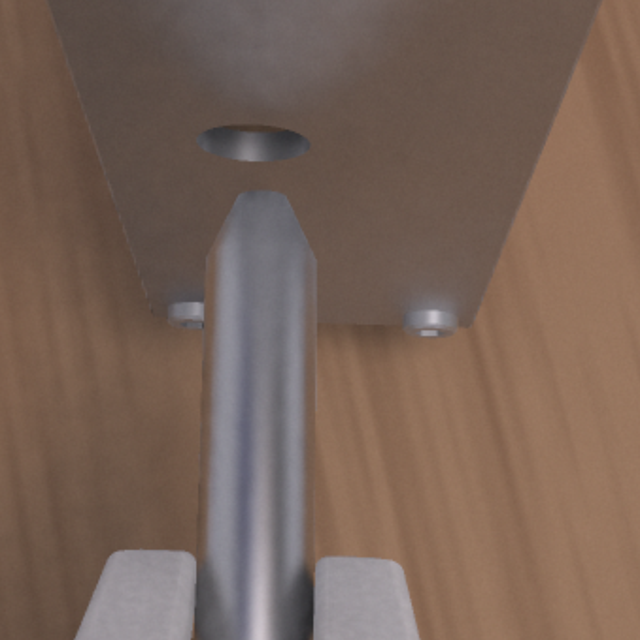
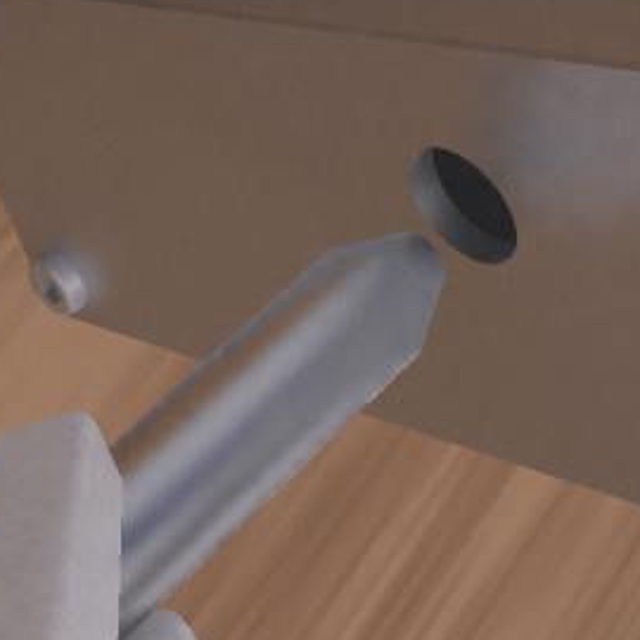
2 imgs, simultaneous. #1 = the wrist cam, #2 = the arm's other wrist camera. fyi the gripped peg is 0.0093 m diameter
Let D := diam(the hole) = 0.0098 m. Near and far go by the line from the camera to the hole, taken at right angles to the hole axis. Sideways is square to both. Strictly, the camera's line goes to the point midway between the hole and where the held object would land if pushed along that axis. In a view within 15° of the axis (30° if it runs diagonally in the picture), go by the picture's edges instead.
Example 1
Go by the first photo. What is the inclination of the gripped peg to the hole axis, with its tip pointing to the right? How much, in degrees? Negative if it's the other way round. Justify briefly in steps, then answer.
Tip at [262, 197]
30 mm back along its center line: [255, 562]
If it were straight, that would be at [244, 562]
The difference has a component of 10.9 px to the right
At about 12.77 px/mm, that's 10.9 / 12.77 = 0.9 mm
Its back end leans asin(0.9 / 30) = 2° that way, so its tip points to the left
Answer: -2
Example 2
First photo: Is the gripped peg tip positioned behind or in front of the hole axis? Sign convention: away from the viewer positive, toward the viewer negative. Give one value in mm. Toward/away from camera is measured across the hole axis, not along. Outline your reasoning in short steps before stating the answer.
The first photo: tip at [262, 197], hole at [253, 143]
The second photo: tip at [422, 256], hole at [461, 206]
Let g be the gap along the axis, d the offset away from the first photo's camera, and s the offset to the right in the first photo
s ≈ 1.0 mm
In the first photo it looks 4.6 mm out along the axis: 0.95 g + 0.32 d = 4.6
In the second photo it looks 0.8 mm across the axis (down is positive): -0.6 d + 0.8 s = 0.8
Solving: g = 4.8 mm, d = 0.0 mm
Answer: 0.0
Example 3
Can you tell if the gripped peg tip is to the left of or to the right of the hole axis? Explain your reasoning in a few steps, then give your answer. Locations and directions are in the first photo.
Tip at [262, 197], hole at [253, 143]
Gap along the axis ≈ 4.9 mm
Pushed straight in, it lands at [264, 143]
Its miss has a component of 11.3 px to the right
Scale that way ≈ 11.66 px/mm
Offset = 11.3 / 11.66 = 1.0 mm
Answer: right
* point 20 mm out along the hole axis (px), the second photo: [268, 374]
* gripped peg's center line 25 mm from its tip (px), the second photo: [173, 487]
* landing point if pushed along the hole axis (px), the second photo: [466, 217]
